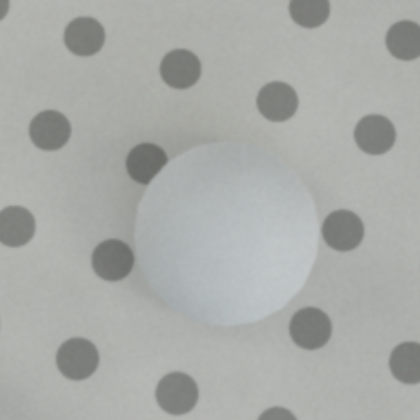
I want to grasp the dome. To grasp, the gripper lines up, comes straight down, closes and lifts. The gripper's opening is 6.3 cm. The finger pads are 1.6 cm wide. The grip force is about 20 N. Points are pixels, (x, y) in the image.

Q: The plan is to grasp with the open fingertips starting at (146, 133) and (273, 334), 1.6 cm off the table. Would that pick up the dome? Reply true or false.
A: false
